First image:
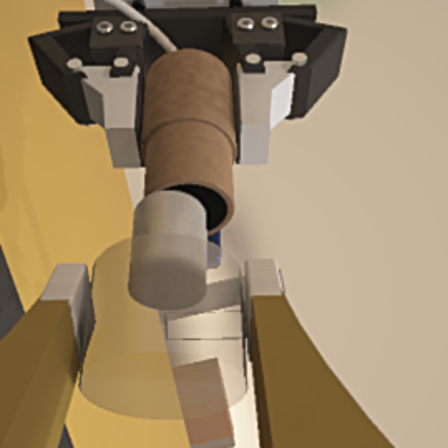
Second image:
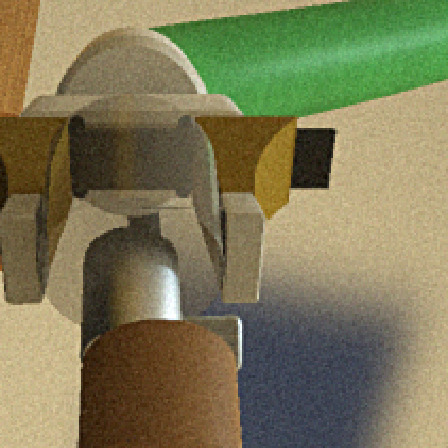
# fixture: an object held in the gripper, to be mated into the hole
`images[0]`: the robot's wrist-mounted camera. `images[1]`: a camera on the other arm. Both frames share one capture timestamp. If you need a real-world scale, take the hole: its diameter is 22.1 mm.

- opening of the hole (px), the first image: [189, 210]
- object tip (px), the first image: [170, 214]
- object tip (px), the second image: [131, 361]
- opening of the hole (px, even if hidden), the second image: [158, 369]
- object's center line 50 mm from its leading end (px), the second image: [130, 179]
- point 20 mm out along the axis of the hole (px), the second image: [156, 281]
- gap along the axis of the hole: 8.0 mm
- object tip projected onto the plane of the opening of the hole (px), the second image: [131, 396]
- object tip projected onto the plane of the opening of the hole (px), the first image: [170, 191]

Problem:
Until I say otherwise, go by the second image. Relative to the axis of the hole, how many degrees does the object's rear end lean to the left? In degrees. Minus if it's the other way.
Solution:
0

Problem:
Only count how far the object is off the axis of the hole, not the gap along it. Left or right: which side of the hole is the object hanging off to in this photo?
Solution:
left

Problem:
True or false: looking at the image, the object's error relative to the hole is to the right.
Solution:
False

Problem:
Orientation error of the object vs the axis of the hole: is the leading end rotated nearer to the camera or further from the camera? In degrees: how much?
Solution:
nearer, 1°

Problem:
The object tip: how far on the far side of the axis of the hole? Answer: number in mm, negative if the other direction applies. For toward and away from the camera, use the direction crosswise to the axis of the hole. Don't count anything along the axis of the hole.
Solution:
8.2

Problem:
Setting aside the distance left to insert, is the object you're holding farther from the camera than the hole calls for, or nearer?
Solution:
Farther
